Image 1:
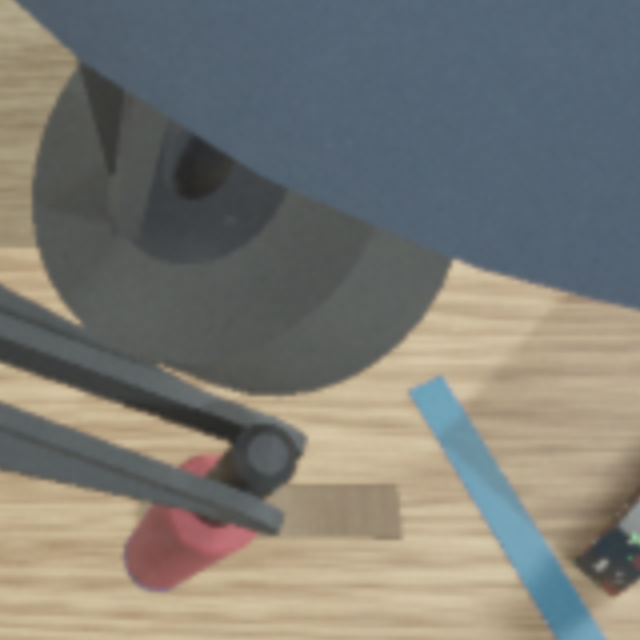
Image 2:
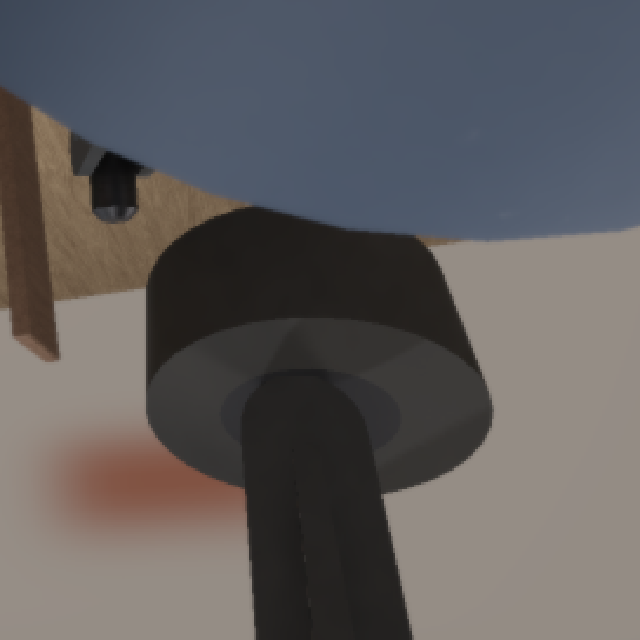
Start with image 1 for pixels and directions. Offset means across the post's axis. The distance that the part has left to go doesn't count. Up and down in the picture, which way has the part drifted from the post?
Up
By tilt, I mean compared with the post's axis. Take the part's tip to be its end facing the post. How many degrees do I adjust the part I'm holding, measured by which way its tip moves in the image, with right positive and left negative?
-35°
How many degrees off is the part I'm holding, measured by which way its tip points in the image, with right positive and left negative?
35°
